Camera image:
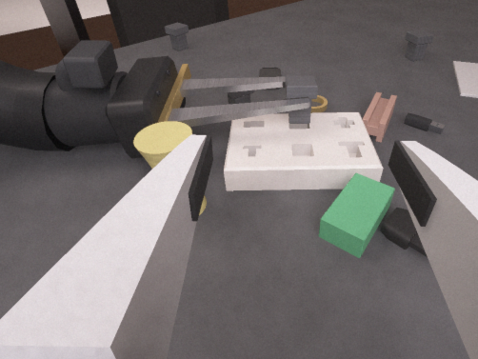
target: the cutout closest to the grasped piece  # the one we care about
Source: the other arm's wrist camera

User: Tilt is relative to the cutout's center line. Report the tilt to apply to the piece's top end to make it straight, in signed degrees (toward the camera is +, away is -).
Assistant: +5°
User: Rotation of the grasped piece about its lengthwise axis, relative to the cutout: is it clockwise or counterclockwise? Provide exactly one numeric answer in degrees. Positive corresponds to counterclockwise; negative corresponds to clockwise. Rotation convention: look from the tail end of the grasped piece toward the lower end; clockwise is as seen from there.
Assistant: 0
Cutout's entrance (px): [298, 123]
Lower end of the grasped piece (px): [298, 119]
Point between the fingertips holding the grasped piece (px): [307, 91]
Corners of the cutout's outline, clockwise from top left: [288, 118], [308, 117], [310, 128], [289, 129]
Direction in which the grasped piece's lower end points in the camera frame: [0.00, 0.83, 0.55]
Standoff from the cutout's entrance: 4.4 mm
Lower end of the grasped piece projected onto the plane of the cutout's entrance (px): [298, 123]
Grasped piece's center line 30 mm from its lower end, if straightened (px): [300, 88]
